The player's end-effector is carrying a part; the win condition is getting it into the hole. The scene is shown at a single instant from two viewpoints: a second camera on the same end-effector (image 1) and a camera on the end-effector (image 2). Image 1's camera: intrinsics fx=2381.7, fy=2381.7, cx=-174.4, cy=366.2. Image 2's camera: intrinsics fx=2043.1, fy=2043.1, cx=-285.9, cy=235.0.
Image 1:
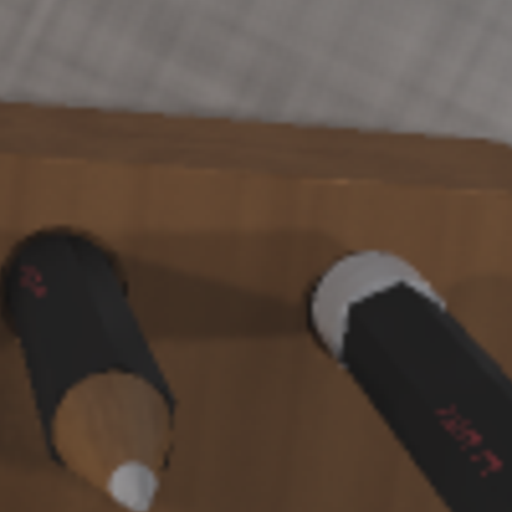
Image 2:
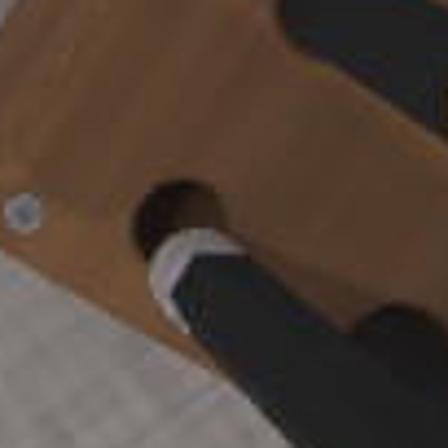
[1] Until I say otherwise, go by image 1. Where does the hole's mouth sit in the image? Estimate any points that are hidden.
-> [364, 314]

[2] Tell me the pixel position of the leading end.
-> [366, 302]

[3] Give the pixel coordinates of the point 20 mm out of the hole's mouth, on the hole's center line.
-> [408, 361]

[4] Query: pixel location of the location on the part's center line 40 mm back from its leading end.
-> [484, 444]

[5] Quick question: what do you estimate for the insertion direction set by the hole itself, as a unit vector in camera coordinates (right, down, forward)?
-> [0.02, -0.23, 0.97]

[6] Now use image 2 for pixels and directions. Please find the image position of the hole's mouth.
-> [182, 228]

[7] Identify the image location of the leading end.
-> [195, 273]

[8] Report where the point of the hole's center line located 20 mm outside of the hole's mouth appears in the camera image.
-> [221, 278]

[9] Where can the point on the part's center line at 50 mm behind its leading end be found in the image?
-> [319, 390]

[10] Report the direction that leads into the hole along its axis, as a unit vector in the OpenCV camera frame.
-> [0.01, -0.27, 0.96]

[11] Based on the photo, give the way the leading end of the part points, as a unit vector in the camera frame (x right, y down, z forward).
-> [0.01, -0.19, 0.98]

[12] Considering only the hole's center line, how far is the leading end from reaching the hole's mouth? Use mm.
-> 8 mm

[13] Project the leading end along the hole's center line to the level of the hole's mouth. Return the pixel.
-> [181, 254]

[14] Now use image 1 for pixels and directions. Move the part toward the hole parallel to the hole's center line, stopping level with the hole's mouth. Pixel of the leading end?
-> [351, 286]

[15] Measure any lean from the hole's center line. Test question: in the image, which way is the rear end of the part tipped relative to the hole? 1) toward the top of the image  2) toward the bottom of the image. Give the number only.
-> 2

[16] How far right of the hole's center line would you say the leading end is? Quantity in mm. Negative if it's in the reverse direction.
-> -1

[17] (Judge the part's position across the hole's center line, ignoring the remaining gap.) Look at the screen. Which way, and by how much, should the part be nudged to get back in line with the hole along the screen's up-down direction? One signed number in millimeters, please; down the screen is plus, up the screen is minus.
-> +3 mm

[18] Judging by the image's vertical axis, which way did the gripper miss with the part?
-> Up

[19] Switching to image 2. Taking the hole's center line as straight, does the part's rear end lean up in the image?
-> Yes

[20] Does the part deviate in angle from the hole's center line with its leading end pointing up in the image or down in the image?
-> Down

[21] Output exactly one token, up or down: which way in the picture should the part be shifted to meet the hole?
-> up
